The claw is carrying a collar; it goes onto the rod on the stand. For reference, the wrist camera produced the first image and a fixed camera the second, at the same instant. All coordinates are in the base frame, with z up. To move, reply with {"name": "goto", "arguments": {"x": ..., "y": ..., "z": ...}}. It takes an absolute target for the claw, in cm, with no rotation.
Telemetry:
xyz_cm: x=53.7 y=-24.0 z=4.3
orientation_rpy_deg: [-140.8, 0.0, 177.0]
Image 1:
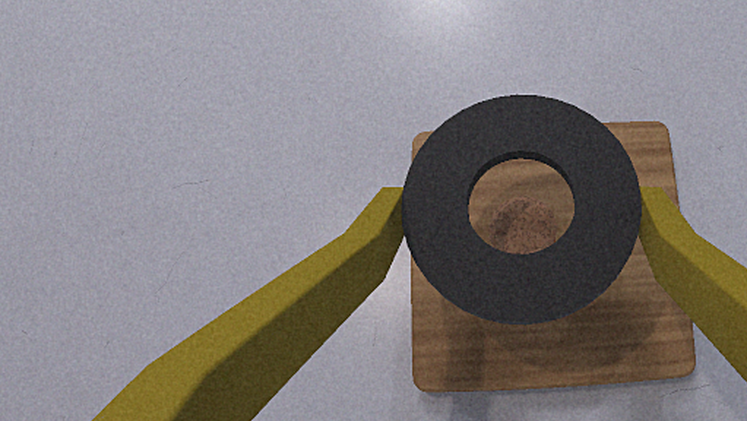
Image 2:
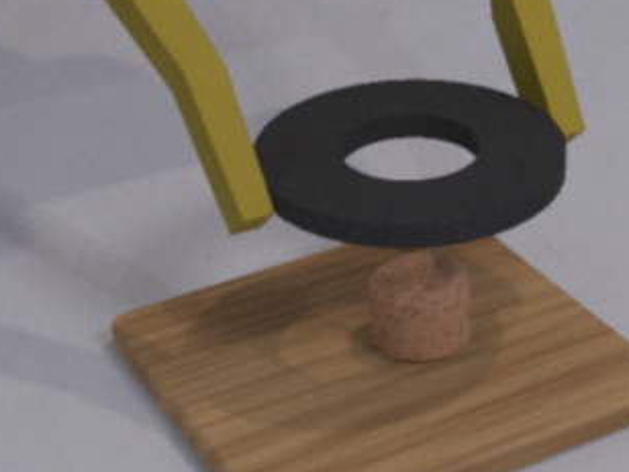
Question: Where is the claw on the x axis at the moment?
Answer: 53.7 cm
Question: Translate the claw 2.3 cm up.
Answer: {"name": "goto", "arguments": {"x": 53.7, "y": -24.0, "z": 6.6}}
